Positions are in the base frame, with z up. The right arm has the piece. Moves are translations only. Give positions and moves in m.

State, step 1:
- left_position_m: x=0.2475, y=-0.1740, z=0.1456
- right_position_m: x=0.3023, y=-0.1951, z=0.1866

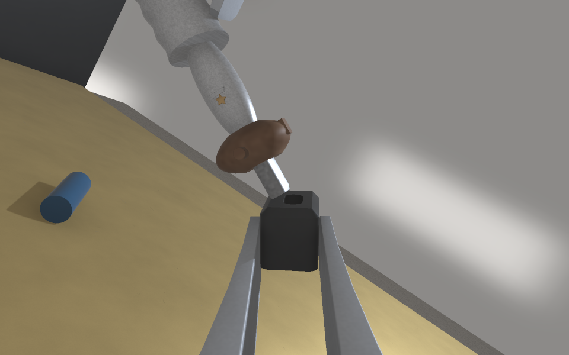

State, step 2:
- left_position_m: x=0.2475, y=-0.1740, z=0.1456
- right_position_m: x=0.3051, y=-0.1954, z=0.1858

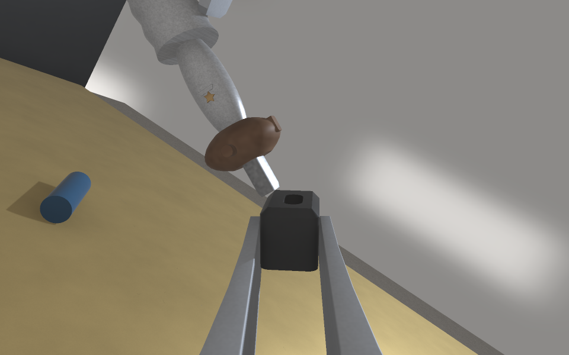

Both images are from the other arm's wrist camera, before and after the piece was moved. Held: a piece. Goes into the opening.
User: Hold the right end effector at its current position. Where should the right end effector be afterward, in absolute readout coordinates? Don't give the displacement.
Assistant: x=0.3051, y=-0.1954, z=0.1858
